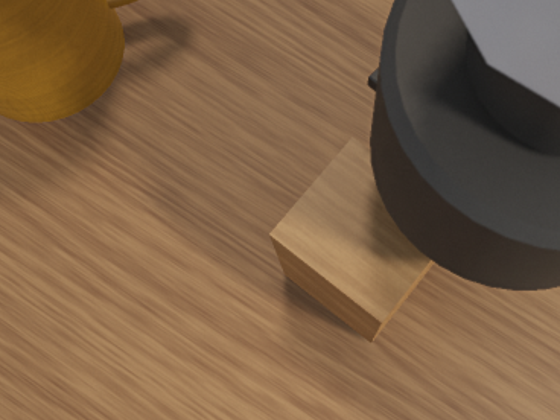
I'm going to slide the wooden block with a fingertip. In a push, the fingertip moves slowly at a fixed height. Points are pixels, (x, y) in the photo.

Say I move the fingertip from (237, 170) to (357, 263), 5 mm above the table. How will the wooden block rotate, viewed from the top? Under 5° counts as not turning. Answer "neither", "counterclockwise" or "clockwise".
neither
